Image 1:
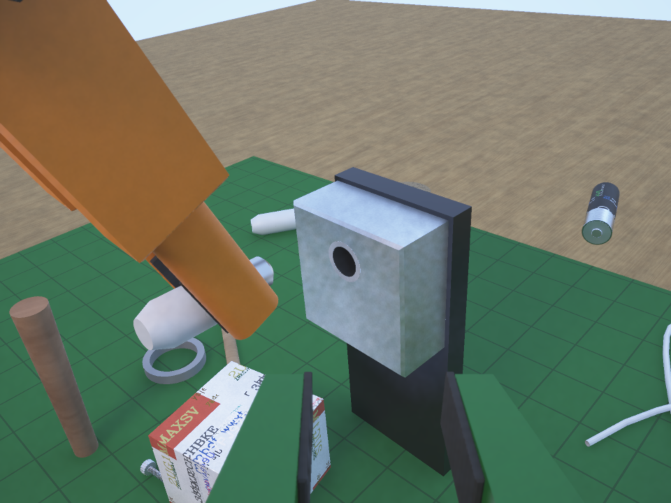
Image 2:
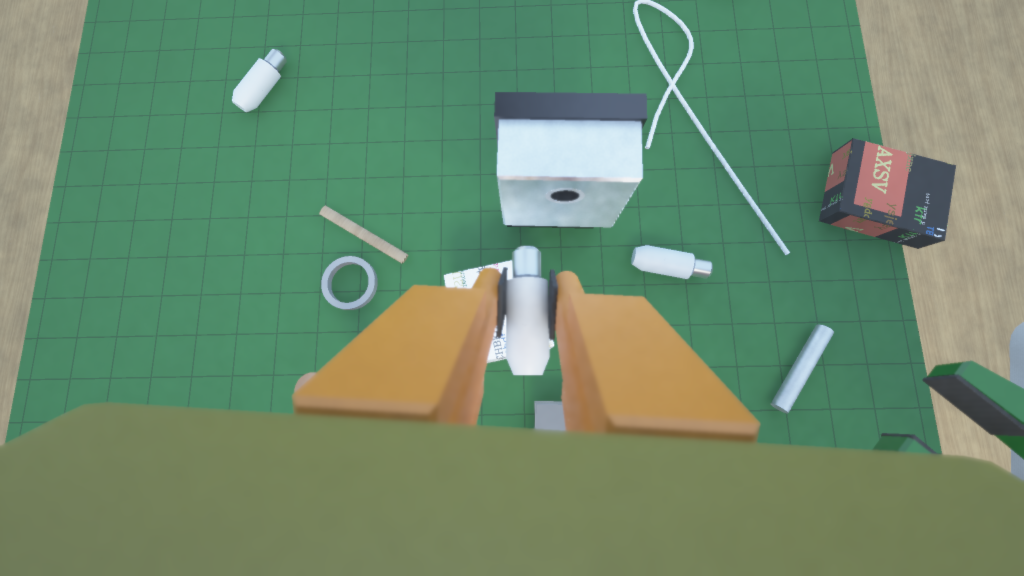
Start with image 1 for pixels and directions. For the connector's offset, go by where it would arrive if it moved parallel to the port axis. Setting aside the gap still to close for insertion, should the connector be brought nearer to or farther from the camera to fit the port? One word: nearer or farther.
nearer
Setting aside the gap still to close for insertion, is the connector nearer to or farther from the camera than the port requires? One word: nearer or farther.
farther
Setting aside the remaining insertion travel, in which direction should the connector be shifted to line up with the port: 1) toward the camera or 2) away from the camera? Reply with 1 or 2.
1
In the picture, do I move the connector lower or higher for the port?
Move it lower in the picture.
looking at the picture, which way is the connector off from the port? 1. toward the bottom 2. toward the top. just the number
2
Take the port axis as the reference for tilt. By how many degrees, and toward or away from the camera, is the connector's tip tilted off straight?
2 degrees, away from the camera.
